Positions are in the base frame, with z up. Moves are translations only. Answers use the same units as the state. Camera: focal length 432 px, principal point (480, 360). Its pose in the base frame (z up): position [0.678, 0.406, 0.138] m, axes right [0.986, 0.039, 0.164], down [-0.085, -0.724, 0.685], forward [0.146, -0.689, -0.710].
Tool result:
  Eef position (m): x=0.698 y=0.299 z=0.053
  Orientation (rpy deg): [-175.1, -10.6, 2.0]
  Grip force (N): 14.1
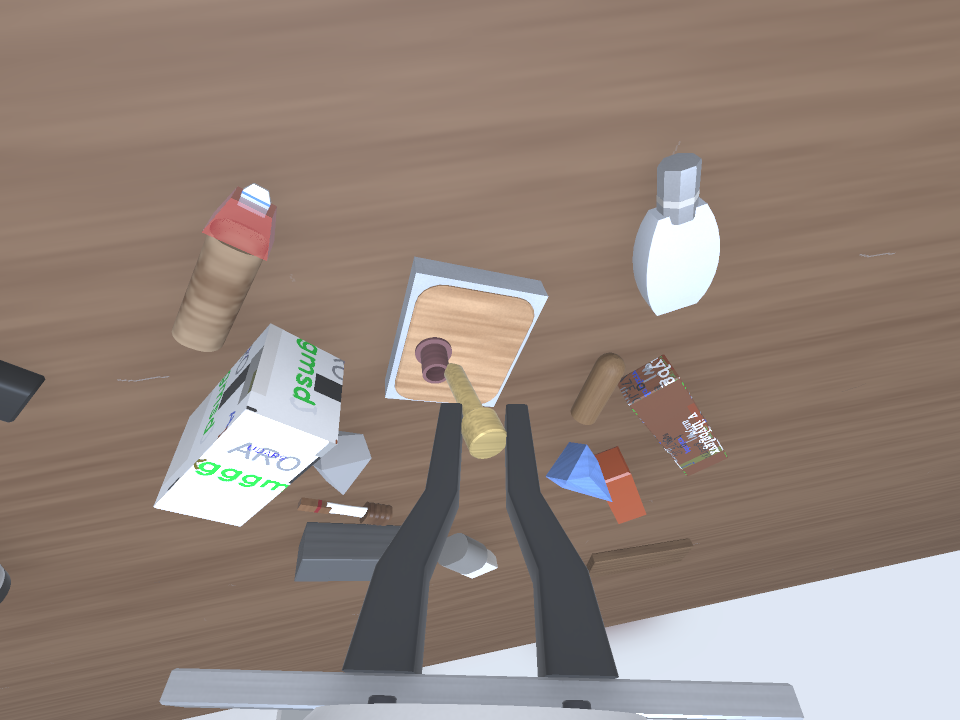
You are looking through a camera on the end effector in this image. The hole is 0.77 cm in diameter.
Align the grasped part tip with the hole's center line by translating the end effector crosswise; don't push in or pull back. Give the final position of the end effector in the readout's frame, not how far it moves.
x=0.693 y=0.295 z=0.053
